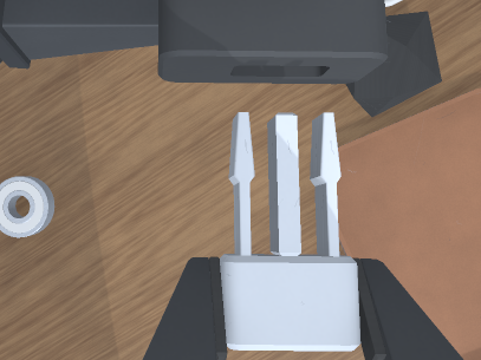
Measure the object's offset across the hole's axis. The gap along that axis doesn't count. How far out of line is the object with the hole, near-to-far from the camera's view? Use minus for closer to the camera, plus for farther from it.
-14.1 mm
